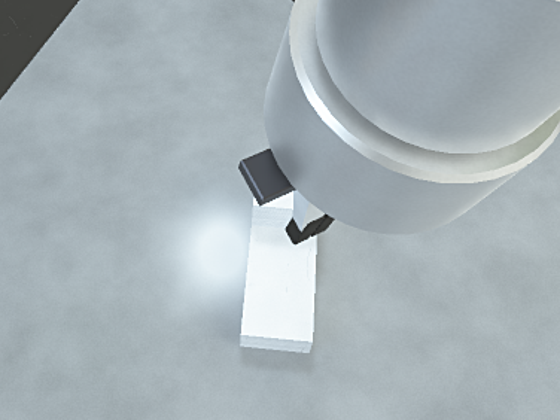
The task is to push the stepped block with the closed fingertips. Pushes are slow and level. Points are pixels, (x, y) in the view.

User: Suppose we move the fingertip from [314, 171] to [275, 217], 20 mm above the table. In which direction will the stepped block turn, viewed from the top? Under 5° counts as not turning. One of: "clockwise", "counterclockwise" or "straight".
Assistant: counterclockwise
